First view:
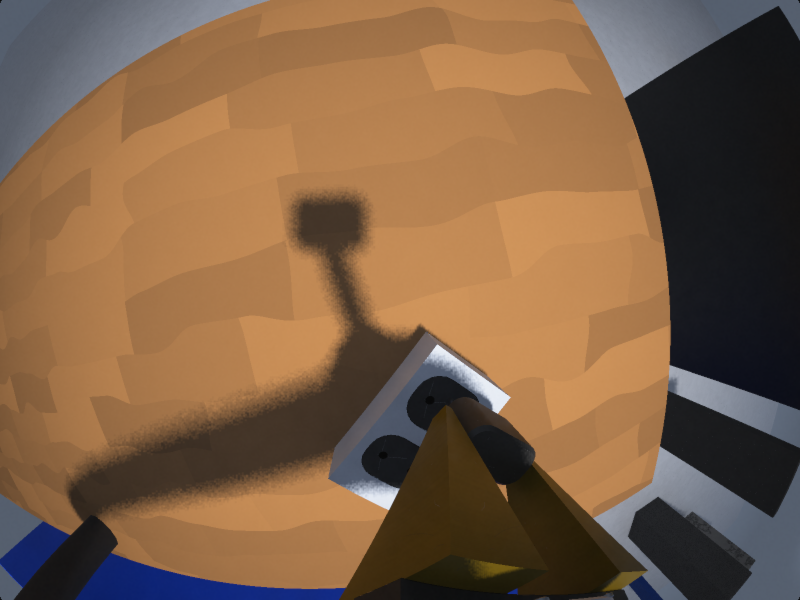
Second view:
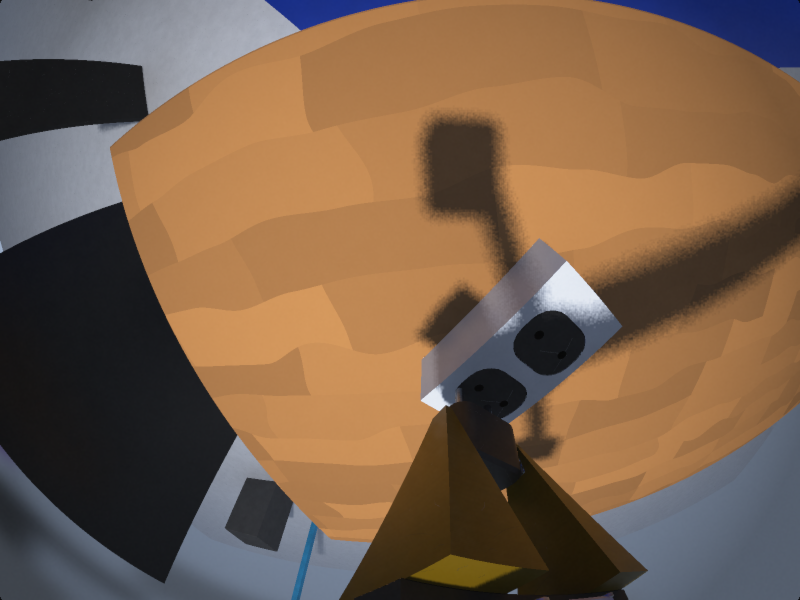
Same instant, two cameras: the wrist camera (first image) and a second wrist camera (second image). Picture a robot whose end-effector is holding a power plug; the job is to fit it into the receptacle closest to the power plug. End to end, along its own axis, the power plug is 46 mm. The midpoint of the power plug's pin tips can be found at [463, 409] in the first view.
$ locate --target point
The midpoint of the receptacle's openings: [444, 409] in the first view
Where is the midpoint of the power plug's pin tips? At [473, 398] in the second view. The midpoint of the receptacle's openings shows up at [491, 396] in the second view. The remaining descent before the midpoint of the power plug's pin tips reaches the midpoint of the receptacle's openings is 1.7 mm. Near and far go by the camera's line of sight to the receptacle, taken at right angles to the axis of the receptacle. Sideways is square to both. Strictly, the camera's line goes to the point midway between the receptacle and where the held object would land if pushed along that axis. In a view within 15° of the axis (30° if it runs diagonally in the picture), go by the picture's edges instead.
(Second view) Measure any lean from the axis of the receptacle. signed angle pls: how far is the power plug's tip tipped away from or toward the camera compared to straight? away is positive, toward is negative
+2.5°
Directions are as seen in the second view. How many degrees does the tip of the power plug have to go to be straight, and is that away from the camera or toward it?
2.5°, toward the camera
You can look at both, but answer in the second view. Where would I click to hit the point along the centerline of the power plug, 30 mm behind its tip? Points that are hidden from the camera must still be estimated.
[478, 444]
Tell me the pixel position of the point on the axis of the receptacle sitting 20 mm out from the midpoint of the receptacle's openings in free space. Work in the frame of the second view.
[498, 425]
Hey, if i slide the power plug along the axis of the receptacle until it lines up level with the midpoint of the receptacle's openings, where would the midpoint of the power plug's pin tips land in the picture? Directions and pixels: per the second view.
[473, 396]
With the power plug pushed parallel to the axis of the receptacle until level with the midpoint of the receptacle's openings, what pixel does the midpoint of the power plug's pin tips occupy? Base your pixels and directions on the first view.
[462, 407]
